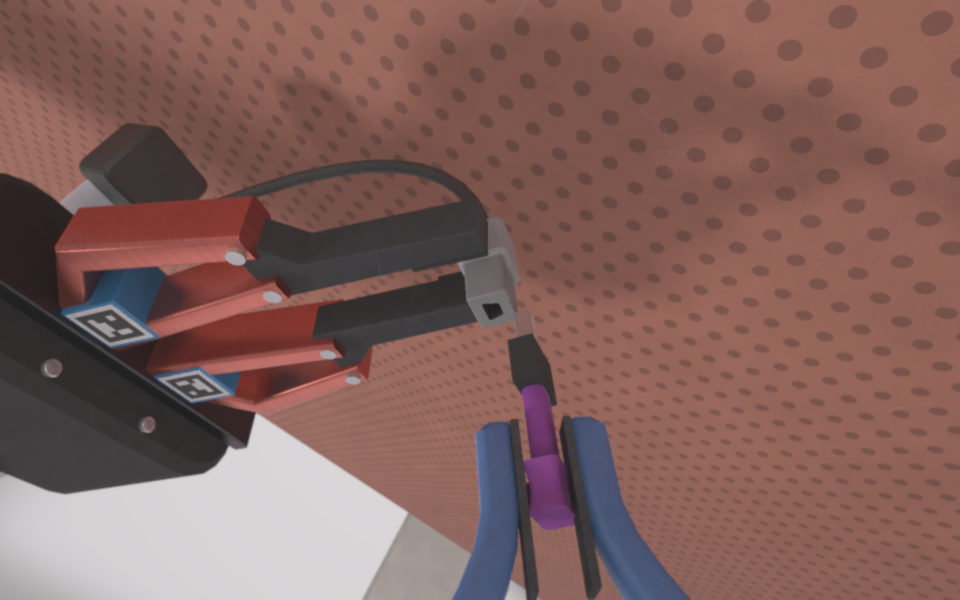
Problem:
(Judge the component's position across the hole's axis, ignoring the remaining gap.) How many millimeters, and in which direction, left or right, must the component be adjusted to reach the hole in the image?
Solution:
7 mm, left

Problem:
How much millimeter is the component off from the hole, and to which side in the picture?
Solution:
7 mm to the right

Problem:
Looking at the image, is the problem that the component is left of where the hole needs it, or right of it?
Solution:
It's right of it.

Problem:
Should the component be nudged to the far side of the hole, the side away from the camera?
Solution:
No

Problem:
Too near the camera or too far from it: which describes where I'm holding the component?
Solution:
Too far from it.
